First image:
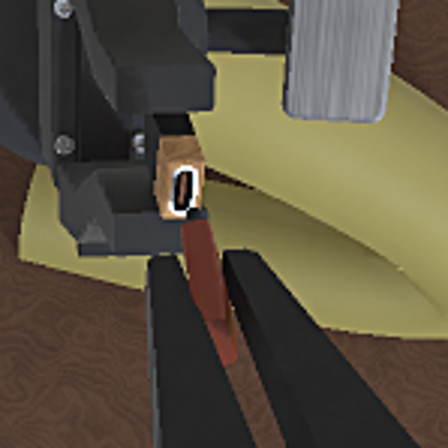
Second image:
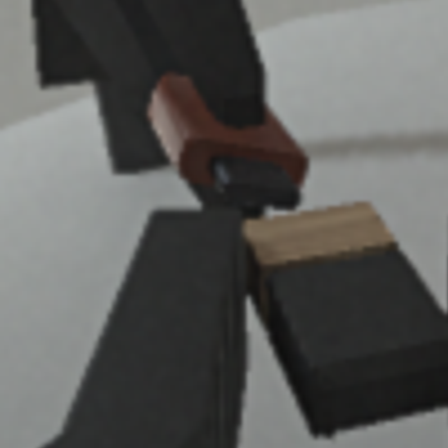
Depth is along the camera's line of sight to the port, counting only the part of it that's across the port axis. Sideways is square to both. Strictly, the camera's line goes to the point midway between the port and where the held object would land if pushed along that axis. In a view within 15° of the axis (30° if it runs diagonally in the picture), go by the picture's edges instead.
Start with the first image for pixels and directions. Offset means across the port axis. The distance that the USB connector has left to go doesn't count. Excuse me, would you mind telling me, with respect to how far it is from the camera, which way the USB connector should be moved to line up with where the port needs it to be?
Nearer the camera

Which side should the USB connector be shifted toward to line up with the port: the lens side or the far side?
the lens side

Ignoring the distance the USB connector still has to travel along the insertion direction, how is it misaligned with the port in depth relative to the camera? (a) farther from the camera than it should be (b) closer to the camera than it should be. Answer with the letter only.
a

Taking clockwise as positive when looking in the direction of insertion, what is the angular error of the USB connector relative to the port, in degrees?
-19°

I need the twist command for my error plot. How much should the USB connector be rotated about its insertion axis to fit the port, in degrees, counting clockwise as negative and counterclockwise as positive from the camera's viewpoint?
-19°

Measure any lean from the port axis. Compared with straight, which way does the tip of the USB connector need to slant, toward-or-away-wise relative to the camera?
Toward the camera

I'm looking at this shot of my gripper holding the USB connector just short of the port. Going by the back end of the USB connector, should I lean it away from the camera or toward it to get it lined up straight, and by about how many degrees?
Away from the camera, 2°

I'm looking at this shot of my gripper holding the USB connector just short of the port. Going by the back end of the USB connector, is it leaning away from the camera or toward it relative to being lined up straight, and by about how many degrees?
Toward the camera, 2°

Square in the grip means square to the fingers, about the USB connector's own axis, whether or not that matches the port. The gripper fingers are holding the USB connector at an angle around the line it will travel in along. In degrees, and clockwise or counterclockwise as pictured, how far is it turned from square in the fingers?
19 degrees, counterclockwise

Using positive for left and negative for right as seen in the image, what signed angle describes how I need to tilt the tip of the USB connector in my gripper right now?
4°

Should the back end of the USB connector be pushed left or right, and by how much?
Right, 4°

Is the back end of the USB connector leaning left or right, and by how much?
Left, 4°
